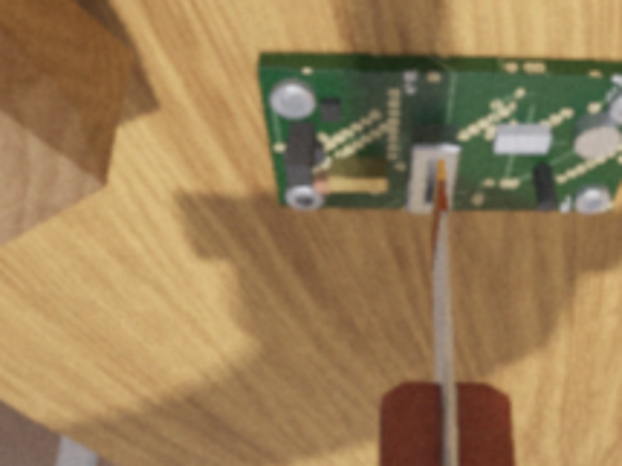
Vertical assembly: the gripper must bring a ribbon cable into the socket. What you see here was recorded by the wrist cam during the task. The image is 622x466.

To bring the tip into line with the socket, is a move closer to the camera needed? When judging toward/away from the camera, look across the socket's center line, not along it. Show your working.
Tip at (437, 190), socket at (432, 183)
Gap along the axis ≈ 10.3 mm
Pushed straight in, it lands at (435, 135)
Its miss has a component of 47.1 px closer to the camera
Scale that way ≈ 3.85 px/mm
Offset = 47.1 / 3.85 = 12.2 mm
Answer: No

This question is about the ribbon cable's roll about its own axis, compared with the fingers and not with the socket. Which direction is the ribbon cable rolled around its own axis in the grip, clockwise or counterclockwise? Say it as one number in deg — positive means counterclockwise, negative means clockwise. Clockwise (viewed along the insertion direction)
0

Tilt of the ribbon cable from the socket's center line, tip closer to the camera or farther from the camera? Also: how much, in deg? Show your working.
If it were straight, the ribbon cable would be seen about 54° from end-on
It's seen about 44° from end-on
Its rear end leans 54 - 44 = 10° closer to the camera, so its tip points farther from the camera
Answer: Farther, 10 degrees

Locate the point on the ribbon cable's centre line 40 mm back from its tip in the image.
(446, 447)

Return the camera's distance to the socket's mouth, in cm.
11.6 cm

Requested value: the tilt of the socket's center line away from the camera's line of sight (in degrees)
54 degrees

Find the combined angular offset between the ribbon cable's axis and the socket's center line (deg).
10 degrees
